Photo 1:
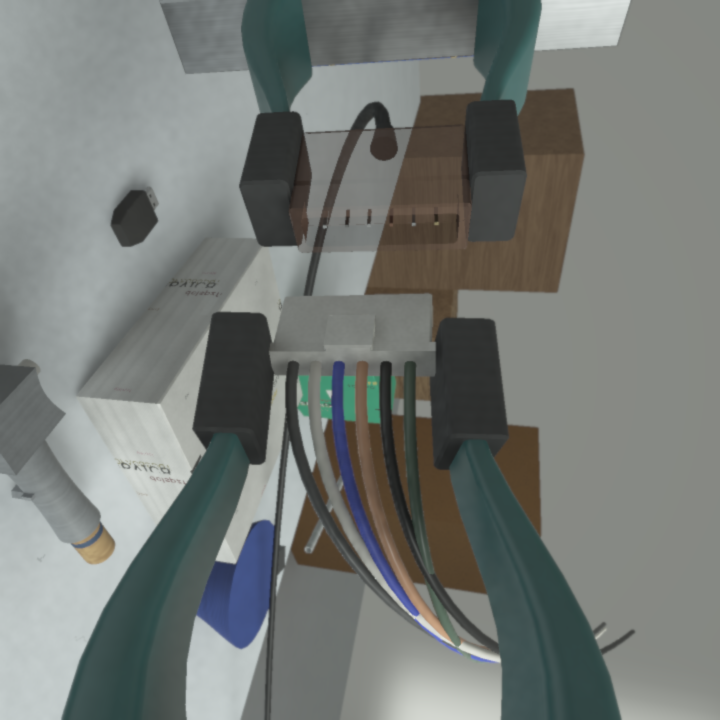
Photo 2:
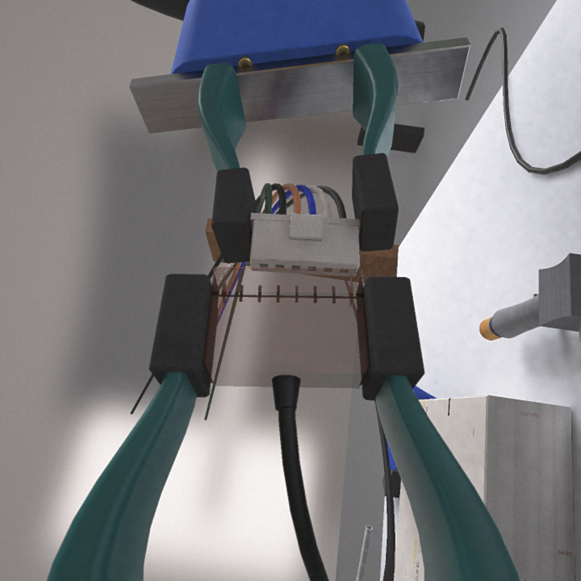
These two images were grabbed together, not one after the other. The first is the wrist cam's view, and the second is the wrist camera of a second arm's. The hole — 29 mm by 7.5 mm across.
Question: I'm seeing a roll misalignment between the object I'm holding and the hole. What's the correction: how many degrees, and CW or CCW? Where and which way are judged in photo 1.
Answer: 2° CW

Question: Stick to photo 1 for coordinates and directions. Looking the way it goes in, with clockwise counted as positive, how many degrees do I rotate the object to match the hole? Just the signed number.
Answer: +2

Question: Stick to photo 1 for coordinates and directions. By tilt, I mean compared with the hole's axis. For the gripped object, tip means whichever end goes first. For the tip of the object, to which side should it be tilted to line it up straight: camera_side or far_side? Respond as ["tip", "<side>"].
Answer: ["tip", "camera_side"]

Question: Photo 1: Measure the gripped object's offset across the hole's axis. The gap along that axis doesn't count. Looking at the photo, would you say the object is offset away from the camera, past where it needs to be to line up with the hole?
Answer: Yes

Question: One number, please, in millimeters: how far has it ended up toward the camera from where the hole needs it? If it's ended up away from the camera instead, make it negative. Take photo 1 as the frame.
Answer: -10 mm

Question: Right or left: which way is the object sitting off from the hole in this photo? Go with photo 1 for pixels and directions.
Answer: left

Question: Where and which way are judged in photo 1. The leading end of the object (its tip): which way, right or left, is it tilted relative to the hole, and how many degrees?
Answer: Right, 2°

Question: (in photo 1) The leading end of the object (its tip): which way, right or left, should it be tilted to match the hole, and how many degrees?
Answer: Left, 2°

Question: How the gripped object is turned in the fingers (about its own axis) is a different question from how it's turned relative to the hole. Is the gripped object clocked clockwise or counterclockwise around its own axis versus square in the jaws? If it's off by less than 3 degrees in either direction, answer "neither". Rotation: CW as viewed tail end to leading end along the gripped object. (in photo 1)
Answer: counterclockwise
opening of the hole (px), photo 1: [379, 231]
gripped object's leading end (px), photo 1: [358, 306]
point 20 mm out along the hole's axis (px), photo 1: [375, 316]
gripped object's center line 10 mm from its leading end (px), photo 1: [353, 346]
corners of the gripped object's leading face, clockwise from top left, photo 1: [283, 295], [432, 292], [432, 317], [291, 318]
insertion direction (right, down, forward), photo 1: [0.07, -0.85, 0.52]
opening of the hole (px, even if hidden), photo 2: [287, 280]
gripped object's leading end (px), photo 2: [304, 268]
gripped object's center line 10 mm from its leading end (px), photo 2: [305, 236]
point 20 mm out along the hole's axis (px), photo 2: [288, 214]
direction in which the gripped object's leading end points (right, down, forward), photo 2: [-0.05, 0.90, -0.43]
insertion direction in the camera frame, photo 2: [-0.02, 0.86, -0.51]
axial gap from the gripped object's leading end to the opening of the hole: 10 mm
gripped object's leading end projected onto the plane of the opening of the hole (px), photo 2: [304, 301]
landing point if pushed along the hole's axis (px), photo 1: [361, 266]
